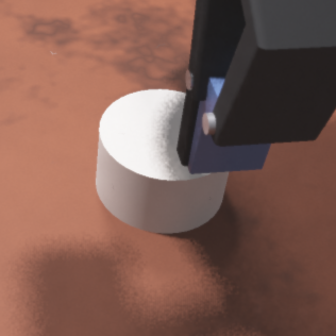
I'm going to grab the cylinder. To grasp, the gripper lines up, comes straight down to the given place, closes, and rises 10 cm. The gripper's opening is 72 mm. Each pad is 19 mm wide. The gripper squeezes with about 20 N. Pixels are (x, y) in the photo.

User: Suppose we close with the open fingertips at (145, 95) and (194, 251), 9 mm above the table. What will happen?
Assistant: It's held firmly, and lifts cleanly.
